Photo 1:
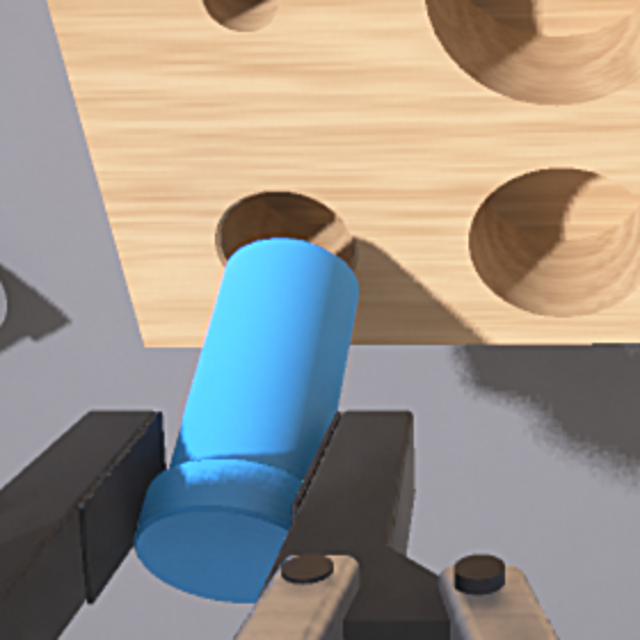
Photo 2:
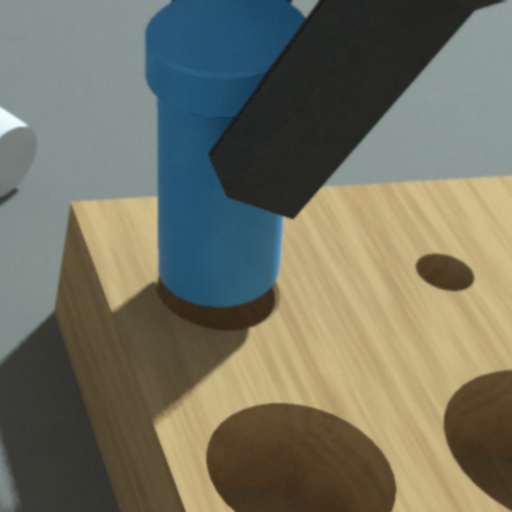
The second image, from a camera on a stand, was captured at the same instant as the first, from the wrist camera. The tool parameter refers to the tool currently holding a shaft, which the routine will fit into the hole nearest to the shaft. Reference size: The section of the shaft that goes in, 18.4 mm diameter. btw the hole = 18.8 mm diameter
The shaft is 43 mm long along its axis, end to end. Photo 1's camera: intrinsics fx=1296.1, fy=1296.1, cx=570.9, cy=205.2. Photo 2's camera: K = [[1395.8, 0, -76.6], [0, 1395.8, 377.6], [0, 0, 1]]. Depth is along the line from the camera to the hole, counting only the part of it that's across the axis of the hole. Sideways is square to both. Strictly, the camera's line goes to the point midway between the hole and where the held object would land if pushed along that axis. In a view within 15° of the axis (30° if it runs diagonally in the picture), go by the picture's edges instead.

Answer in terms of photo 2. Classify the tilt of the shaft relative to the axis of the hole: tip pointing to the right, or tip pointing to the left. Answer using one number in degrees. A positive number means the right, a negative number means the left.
9.1
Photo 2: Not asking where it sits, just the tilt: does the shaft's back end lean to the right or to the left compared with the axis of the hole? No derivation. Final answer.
left
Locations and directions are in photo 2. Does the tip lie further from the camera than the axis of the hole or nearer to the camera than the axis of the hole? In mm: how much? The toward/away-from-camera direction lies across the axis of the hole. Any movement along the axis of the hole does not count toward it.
nearer, 2.2 mm
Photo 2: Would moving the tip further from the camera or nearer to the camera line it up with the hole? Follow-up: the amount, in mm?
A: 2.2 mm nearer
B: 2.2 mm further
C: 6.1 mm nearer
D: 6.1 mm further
B
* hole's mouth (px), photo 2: (216, 287)
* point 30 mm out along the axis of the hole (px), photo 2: (257, 130)
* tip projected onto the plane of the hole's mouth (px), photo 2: (212, 295)
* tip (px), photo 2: (217, 272)
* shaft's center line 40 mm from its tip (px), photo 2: (225, 50)
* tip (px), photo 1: (294, 277)
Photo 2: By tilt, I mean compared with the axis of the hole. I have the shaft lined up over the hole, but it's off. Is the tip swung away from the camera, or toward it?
Away from the camera.
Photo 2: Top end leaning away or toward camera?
toward
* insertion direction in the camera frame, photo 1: [0.01, -0.58, 0.81]
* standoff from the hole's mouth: 4.7 mm
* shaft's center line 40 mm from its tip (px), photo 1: (234, 533)
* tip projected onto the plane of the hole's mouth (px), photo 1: (300, 256)
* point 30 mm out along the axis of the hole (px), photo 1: (239, 398)
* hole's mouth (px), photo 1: (286, 248)
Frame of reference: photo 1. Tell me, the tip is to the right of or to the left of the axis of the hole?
right
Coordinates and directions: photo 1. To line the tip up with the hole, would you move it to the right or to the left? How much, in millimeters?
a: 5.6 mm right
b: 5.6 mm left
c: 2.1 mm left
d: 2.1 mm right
c
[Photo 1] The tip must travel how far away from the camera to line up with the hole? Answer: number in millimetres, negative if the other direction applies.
-0.6
